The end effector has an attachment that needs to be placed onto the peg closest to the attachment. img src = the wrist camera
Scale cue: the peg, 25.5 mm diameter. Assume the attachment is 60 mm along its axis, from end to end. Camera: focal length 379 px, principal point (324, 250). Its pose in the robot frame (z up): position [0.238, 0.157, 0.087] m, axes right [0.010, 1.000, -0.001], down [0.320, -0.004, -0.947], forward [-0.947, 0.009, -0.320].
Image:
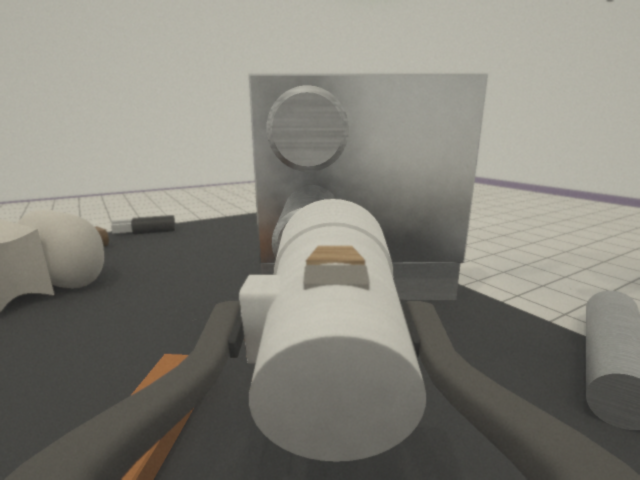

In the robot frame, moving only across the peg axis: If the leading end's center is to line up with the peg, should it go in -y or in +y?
-y
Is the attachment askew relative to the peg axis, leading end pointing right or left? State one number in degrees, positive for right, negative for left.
0.9
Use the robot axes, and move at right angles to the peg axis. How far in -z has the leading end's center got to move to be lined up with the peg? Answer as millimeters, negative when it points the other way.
1.9
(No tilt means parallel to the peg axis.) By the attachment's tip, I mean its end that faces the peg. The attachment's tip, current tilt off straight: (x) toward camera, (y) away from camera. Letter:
x
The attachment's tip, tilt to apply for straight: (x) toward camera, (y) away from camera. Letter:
y
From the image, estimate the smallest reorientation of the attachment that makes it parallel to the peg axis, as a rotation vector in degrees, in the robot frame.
[0, -8, 1]
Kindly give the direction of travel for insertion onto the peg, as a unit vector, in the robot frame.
[-1.00, 0.00, 0.00]
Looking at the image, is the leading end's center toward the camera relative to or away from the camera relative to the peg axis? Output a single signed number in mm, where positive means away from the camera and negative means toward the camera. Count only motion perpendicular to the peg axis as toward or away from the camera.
-1.9
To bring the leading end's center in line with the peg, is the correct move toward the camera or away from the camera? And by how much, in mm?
away, 1.9 mm
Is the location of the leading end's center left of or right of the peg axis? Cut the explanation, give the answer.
right
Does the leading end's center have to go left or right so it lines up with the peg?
left
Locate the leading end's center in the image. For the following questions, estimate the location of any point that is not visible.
(332, 248)
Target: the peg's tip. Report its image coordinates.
(309, 246)
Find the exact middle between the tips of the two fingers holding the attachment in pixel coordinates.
(324, 306)
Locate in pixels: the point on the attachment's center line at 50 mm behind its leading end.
(335, 362)
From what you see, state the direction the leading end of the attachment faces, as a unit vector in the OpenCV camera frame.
[0.01, -0.46, 0.89]
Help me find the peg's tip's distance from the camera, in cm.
12.7 cm
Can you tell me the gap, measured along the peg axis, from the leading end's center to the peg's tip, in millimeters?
7.8 mm
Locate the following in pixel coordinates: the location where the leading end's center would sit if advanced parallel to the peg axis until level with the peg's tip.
(331, 240)
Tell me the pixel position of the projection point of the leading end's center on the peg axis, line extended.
(308, 253)
